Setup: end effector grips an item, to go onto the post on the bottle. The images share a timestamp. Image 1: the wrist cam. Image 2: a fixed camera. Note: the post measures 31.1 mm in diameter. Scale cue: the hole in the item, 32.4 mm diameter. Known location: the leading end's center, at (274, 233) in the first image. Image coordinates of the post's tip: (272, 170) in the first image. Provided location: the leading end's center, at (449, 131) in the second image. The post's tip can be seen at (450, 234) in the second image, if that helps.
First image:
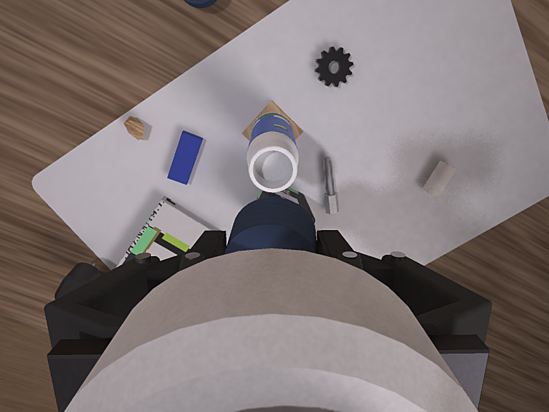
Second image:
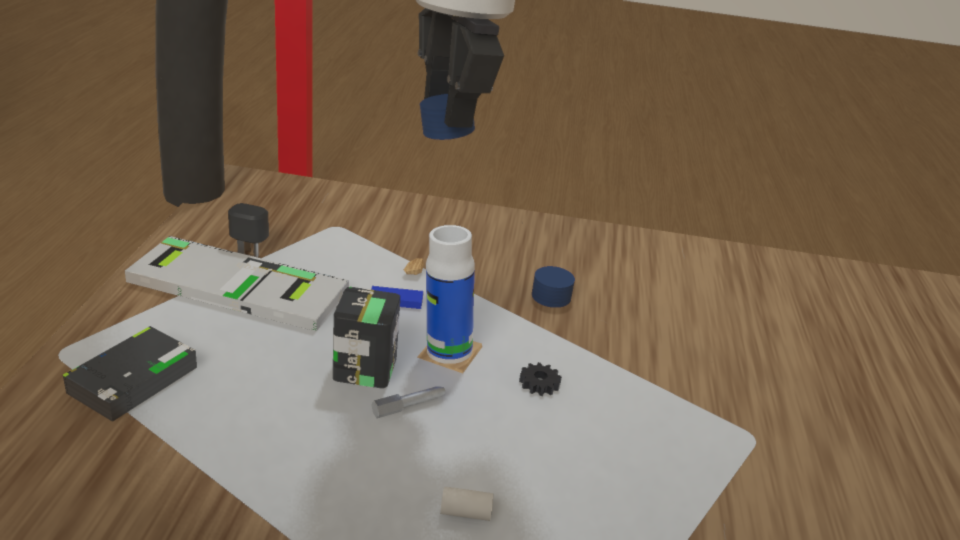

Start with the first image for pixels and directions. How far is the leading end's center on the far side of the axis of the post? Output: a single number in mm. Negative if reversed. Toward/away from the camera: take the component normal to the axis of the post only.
1.4

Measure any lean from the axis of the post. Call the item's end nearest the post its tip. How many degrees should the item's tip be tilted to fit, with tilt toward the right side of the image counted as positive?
-4°

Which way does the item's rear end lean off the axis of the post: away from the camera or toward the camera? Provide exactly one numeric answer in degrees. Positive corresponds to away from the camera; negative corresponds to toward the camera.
5

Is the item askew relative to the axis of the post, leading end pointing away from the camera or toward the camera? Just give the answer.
Toward
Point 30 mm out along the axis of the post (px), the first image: (273, 187)
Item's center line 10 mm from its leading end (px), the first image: (272, 247)
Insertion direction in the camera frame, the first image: [-0.03, -0.41, 0.91]
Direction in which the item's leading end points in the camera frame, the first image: [0.05, -0.48, 0.87]
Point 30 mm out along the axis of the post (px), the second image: (450, 197)
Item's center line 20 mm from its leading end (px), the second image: (446, 102)
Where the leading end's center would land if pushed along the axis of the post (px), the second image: (448, 234)
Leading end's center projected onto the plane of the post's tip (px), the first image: (272, 172)
